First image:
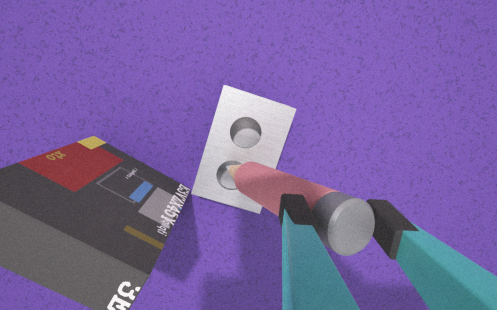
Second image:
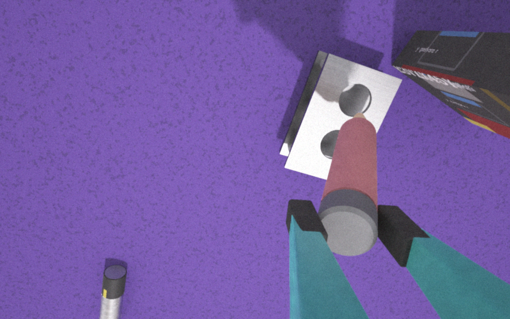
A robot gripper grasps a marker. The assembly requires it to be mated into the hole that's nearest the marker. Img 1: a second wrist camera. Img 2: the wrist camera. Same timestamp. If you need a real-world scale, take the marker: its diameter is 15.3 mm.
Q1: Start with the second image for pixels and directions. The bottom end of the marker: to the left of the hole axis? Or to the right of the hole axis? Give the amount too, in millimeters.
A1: 2.2 mm right
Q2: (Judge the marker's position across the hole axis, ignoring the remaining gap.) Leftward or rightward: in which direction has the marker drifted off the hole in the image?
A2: Rightward
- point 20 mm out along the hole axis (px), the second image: (370, 110)
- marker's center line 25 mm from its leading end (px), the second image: (357, 129)
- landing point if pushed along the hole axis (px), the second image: (358, 111)
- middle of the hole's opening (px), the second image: (355, 100)
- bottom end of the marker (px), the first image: (227, 167)
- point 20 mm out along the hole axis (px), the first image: (230, 186)
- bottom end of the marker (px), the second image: (360, 112)
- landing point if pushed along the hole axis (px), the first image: (227, 166)
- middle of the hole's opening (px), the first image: (231, 175)
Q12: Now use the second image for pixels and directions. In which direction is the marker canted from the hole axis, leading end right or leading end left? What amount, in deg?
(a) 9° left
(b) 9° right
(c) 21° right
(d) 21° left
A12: c
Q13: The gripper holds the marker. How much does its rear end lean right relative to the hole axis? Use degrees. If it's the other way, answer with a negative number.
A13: -21
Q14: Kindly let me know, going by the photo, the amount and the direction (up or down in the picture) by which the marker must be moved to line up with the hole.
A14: Up, 5.4 mm
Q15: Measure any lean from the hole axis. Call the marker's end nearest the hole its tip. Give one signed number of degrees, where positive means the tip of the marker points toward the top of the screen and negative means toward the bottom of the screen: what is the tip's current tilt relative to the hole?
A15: 4
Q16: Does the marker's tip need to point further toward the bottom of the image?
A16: Yes
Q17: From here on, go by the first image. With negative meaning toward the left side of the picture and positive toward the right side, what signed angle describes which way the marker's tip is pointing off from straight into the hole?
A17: -20°
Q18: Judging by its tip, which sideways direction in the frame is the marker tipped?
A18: Left
